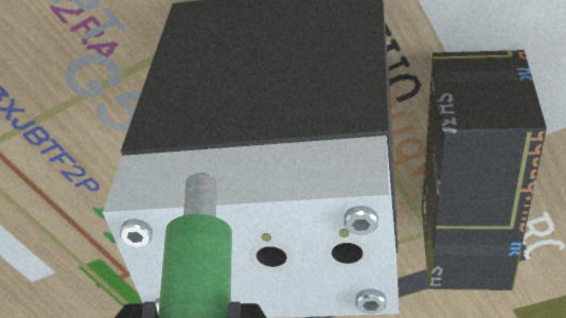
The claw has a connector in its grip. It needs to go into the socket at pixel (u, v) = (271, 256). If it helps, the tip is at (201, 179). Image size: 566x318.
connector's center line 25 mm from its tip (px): (194, 308)
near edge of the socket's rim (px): (273, 246)
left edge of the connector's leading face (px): (190, 178)
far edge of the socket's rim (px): (269, 266)
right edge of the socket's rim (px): (286, 259)
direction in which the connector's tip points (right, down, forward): [0.00, -0.81, 0.59]
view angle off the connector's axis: 53 degrees
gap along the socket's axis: 5 mm
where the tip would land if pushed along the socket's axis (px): (206, 159)
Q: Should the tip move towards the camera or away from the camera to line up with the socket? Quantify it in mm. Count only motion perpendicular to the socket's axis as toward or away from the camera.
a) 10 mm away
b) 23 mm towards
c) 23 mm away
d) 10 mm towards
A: c
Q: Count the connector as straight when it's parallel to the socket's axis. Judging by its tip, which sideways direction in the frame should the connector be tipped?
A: Right
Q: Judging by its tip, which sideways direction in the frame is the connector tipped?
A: Left
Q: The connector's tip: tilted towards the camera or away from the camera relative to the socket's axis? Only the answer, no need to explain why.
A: towards
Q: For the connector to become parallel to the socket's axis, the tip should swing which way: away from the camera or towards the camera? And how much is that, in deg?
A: away, 10 degrees
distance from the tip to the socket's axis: 28 mm
